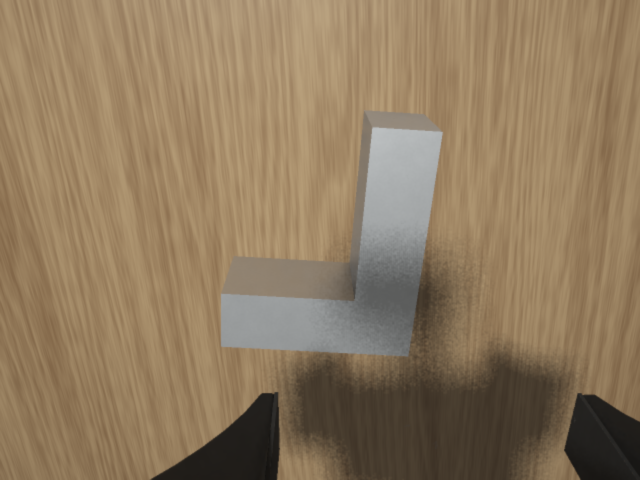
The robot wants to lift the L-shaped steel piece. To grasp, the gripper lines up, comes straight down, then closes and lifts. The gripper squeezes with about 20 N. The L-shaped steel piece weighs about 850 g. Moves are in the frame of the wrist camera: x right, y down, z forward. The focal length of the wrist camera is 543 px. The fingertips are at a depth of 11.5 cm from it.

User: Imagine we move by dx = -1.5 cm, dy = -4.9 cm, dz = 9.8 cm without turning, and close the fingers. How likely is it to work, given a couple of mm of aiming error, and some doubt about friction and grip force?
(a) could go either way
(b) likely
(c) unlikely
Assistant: a

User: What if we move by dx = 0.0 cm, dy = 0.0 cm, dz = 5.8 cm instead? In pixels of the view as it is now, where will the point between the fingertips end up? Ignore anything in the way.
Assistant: (389, 360)

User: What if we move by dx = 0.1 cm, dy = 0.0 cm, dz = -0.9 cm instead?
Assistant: (436, 436)
